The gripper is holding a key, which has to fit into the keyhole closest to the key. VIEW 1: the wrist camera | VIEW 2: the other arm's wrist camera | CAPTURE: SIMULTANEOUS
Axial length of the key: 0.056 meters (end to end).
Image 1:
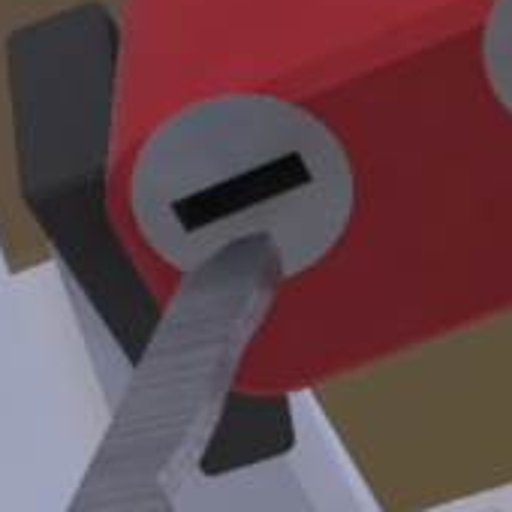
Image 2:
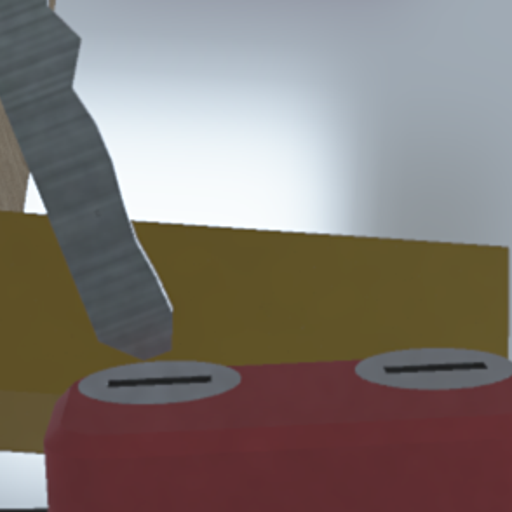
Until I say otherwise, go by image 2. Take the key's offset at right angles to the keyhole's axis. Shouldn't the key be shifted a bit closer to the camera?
No

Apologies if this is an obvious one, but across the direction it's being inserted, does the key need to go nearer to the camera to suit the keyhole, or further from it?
further

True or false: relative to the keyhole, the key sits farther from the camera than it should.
False

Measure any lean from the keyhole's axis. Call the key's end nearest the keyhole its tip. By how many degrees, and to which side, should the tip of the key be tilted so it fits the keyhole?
18° to the left

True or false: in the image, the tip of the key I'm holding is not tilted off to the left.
True
